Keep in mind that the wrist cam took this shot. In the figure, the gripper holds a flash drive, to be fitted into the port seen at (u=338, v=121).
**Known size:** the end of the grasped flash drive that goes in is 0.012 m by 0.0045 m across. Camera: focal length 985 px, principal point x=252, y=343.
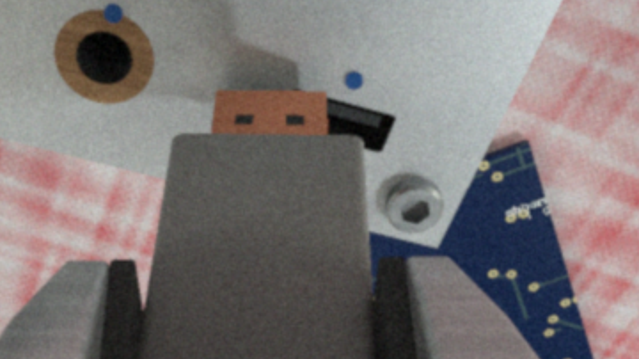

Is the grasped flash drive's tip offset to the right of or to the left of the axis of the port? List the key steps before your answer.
Tip at x=271, y=107, port at x=338, y=121
Gap along the axis ≈ 3.1 mm
Pushed straight in, it lands at x=270, y=94
Its miss has a component of 65.2 px to the left
Scale that way ≈ 8.86 px/mm
Offset = 65.2 / 8.86 = 7.4 mm
Answer: left

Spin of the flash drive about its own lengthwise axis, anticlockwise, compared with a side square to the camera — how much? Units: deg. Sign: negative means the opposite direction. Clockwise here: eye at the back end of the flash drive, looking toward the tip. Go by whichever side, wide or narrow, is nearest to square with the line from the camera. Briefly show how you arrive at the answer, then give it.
Across its tip, its midline runs from x=216, y=106 to x=325, y=107
Square to the camera, that would run from x=216, y=104 to x=325, y=110
So it's rolled about 3° anticlockwise
Answer: 3

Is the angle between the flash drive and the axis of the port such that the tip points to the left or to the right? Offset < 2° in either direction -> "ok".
right

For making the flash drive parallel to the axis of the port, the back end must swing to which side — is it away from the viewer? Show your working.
If it were straight, the flash drive would be seen about 27° from end-on
It's seen about 33° from end-on
Its back end leans 33 - 27 = 6° away from the viewer, so its tip points toward the viewer
Answer: no

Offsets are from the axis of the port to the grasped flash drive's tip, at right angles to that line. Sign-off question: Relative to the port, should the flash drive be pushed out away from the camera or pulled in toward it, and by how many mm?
Out away from the camera, 4.1 mm

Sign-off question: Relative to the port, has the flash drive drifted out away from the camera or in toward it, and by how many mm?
In toward the camera, 4.1 mm

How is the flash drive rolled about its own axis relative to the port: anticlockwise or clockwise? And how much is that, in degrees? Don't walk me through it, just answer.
anticlockwise, 17°

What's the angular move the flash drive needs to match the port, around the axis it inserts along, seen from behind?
17 degrees clockwise
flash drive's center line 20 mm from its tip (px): x=265, y=225
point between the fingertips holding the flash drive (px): x=257, y=322
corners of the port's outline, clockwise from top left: x=292, y=87, x=397, y=116, x=381, y=153, x=279, y=126
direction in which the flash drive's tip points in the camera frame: [0.04, -0.73, 0.68]
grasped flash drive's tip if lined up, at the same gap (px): x=339, y=135
